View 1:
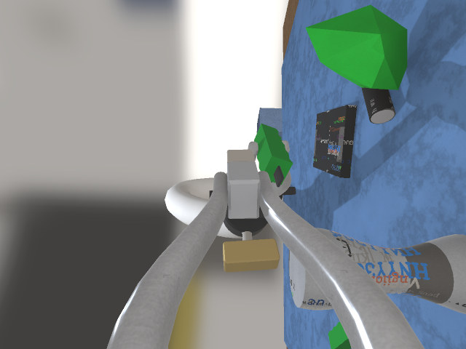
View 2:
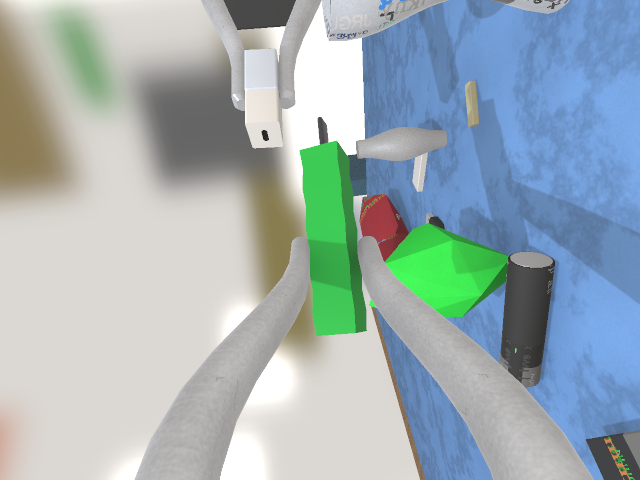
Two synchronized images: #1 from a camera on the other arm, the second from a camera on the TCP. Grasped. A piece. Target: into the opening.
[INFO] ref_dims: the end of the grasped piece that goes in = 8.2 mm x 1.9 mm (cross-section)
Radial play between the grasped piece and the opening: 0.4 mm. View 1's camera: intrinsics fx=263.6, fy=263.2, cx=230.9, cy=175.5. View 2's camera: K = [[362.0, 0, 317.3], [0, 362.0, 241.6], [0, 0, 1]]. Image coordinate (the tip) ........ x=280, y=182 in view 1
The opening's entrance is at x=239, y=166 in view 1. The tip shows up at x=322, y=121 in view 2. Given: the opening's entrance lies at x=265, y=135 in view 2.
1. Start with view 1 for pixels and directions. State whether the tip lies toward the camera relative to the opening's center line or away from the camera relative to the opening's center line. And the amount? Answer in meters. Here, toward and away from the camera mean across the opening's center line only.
away, 0.019 m
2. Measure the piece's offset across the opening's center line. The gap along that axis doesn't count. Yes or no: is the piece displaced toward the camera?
No
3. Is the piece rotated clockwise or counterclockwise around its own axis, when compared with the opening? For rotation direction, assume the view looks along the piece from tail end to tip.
counterclockwise
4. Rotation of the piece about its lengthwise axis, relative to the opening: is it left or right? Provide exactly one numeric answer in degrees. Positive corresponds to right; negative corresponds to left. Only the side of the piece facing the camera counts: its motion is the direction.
21.0
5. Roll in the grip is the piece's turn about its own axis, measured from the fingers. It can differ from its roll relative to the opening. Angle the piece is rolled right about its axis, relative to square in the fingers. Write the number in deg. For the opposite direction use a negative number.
20.8
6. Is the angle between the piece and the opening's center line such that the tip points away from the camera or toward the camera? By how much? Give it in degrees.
away, 2.1°
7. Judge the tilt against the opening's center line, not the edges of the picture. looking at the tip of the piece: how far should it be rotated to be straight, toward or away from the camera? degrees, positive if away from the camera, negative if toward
-2.1°
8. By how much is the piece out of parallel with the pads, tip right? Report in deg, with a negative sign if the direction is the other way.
-4.1
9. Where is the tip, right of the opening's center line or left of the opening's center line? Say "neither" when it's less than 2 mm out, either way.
right
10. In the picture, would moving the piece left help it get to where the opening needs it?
Yes
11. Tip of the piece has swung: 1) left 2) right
1
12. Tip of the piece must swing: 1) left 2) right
2
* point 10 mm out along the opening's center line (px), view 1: x=238, y=159
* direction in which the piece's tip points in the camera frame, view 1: [0.00, 0.49, -0.87]
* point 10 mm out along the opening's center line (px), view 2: x=265, y=155
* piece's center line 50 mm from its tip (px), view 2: x=333, y=236
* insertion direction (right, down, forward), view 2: [-0.06, -0.96, 0.27]
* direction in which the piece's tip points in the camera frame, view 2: [-0.08, -0.97, 0.22]
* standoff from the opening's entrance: 0.003 m
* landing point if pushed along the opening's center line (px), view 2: x=321, y=115
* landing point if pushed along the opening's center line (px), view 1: x=281, y=184
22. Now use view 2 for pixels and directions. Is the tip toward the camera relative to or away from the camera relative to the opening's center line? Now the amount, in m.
toward, 0.014 m
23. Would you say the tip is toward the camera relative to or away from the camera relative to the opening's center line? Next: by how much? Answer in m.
toward, 0.014 m
